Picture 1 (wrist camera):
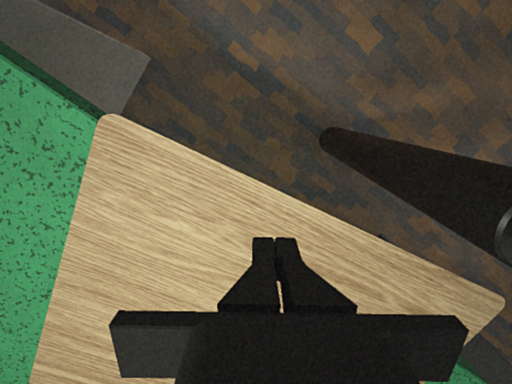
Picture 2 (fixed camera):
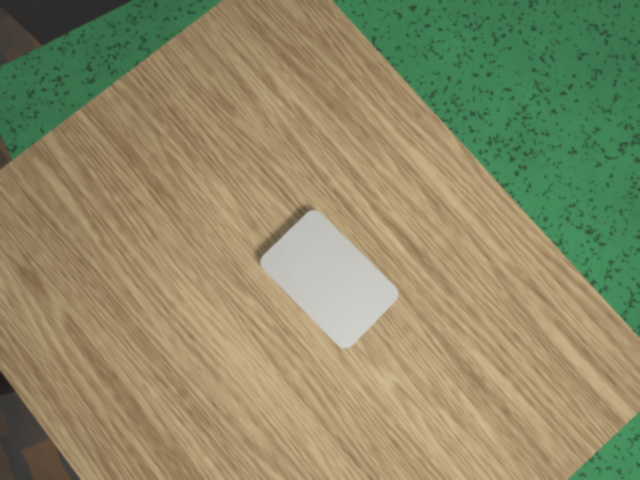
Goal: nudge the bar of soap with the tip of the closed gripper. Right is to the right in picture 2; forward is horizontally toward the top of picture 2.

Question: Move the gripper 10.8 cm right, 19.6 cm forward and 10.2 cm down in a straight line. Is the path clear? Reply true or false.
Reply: false
